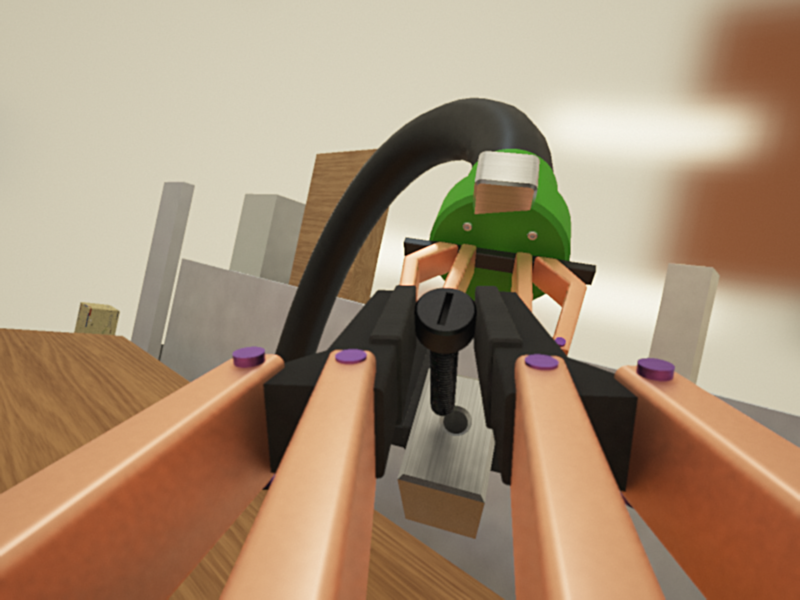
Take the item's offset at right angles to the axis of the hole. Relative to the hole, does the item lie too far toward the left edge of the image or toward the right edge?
It lies too far toward the left edge.
